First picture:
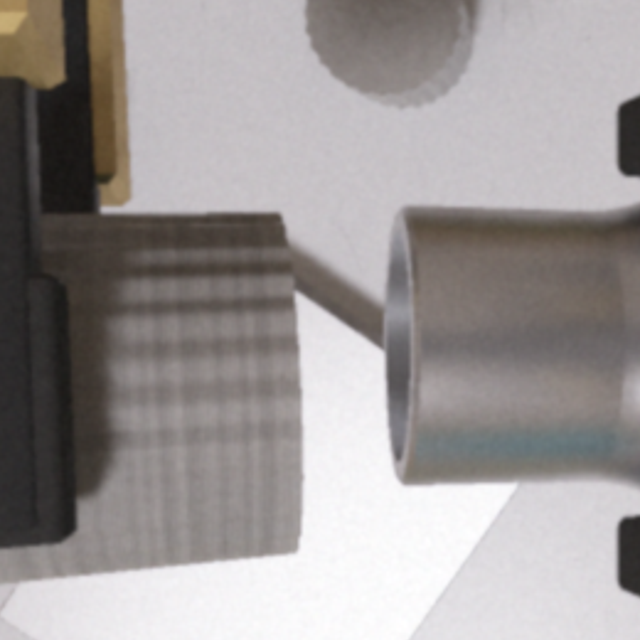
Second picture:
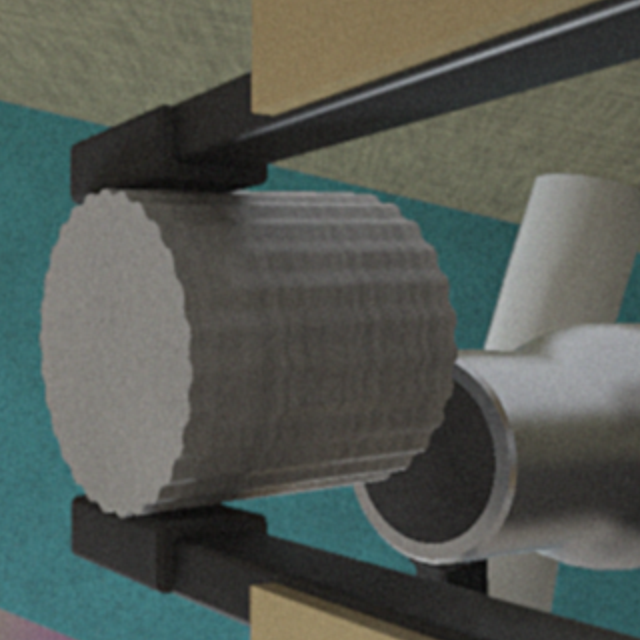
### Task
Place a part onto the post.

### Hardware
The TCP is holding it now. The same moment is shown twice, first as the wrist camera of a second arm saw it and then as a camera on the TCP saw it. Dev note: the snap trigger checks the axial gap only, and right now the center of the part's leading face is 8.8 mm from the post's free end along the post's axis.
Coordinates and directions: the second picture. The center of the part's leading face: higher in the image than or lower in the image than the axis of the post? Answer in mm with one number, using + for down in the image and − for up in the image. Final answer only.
-13
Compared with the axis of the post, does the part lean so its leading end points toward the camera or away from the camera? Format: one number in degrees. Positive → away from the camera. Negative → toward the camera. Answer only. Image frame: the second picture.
-3
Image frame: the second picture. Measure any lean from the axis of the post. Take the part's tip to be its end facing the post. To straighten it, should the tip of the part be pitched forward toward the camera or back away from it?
The tip should be pitched back away from the camera.
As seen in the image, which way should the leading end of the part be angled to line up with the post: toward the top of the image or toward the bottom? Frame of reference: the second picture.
bottom
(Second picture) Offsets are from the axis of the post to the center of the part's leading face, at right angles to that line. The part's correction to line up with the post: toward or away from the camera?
Toward
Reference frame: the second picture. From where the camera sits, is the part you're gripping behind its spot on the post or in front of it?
Behind
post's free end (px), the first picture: (397, 346)
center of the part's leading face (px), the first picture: (286, 382)
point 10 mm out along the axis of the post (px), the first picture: (274, 346)
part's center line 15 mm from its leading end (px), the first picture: (112, 392)
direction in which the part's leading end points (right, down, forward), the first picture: [0.95, -0.05, 0.32]
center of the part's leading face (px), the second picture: (345, 338)
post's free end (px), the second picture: (421, 456)
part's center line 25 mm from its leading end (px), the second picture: (146, 351)
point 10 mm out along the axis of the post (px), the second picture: (354, 460)
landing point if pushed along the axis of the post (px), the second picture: (403, 339)
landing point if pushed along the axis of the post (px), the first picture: (382, 382)
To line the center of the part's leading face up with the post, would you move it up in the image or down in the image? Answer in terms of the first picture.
up
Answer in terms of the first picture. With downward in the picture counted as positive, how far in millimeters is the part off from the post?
+3 mm
